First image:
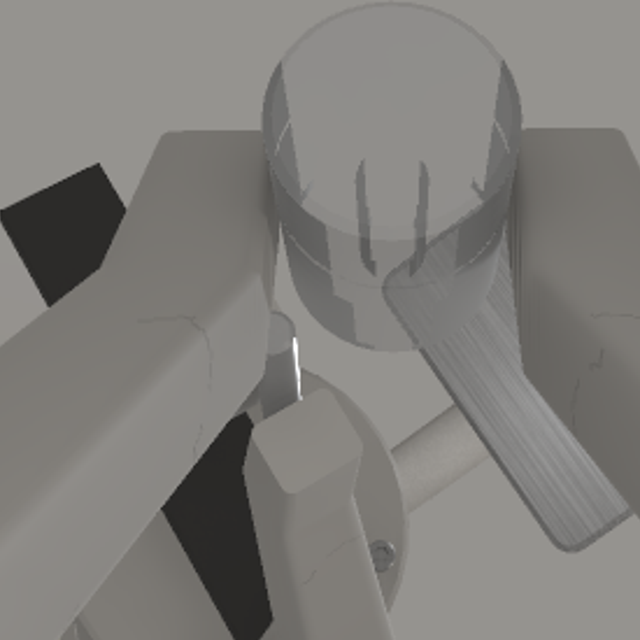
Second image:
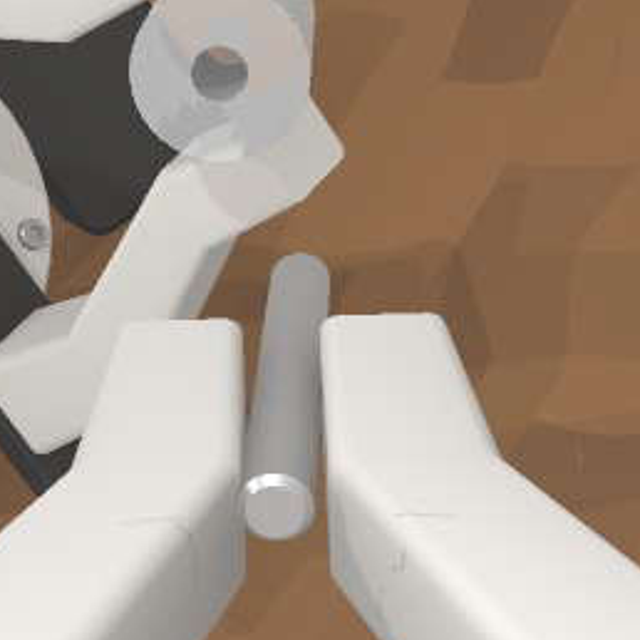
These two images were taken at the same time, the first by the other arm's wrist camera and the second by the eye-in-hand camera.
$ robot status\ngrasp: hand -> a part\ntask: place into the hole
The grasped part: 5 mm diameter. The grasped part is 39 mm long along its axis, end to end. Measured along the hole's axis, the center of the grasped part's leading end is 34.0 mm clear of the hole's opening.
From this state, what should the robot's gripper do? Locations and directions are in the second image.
Tilt the part's rear end 3° up in the image, pivoting on its leading end. Move the part 9.3 mm left and 9.7 mm up in the image. Then push it straight in.
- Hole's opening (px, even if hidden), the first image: (392, 250)
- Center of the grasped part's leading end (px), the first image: (272, 330)
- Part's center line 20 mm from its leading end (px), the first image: (278, 383)
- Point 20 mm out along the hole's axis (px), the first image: (393, 313)
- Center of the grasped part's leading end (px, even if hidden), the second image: (300, 278)
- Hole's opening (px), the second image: (219, 74)
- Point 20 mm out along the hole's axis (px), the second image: (204, 123)
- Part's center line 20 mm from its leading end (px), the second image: (289, 382)
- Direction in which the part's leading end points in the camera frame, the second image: [0.09, -0.40, 0.91]
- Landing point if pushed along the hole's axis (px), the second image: (308, 167)
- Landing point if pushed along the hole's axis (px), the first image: (244, 227)
